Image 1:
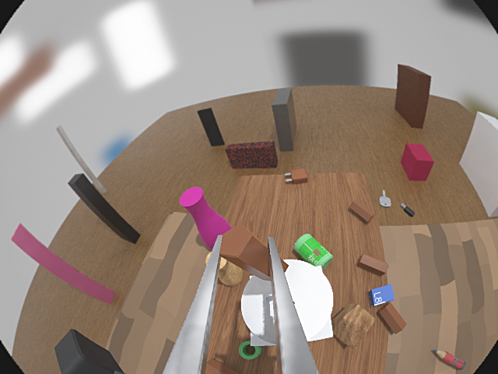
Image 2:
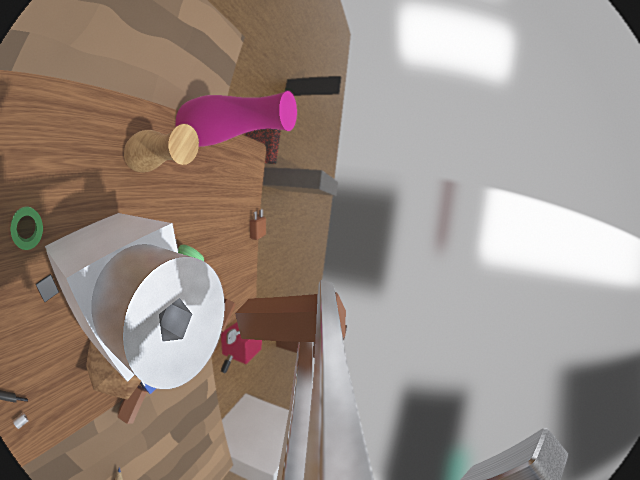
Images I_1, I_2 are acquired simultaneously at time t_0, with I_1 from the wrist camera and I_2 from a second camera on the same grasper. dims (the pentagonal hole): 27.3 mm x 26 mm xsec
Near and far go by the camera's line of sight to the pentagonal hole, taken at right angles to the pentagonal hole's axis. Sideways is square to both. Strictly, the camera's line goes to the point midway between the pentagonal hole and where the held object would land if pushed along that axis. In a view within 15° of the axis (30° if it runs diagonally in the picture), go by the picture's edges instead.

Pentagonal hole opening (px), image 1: (279, 305)
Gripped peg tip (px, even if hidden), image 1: (274, 269)
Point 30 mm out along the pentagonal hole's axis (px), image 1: (275, 299)
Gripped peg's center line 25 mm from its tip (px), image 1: (258, 258)
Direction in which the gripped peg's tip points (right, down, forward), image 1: [0.54, 0.63, 0.56]
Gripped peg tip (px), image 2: (248, 320)
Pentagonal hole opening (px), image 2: (175, 321)
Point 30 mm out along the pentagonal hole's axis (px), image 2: (214, 341)
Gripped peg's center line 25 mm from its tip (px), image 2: (286, 320)
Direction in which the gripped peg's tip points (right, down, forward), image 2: [-0.92, 0.17, 0.34]
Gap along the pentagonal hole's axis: 36.0 mm
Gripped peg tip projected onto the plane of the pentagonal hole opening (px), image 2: (201, 302)
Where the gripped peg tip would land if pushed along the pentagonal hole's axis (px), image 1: (279, 281)
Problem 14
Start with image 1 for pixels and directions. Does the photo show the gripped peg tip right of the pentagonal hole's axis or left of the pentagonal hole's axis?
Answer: Right
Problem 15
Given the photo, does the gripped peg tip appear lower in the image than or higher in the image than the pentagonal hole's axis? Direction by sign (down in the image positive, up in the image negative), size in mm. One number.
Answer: -23.1
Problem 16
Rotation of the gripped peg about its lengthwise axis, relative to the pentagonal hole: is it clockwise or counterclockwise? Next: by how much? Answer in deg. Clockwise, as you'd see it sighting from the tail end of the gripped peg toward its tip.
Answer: 2° clockwise
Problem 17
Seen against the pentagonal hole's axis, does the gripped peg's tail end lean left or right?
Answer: Left
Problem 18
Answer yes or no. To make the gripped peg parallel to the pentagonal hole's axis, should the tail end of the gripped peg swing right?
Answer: Yes
